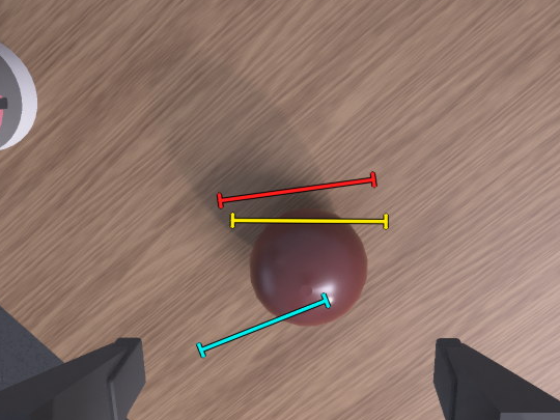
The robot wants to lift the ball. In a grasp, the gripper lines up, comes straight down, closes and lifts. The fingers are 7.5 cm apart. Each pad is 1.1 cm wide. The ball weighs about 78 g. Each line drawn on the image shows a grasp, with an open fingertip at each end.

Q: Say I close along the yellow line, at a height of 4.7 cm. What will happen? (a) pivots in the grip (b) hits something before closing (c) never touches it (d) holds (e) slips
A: e
